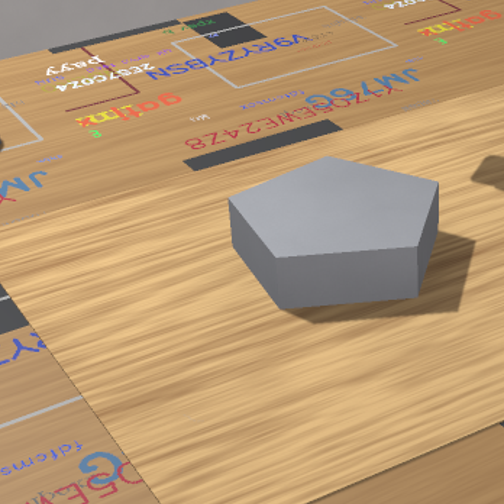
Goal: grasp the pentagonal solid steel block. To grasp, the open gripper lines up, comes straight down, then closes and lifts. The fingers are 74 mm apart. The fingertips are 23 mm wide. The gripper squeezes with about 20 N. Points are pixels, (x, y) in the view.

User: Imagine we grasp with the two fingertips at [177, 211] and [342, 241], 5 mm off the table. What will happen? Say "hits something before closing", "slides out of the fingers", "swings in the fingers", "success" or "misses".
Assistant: hits something before closing
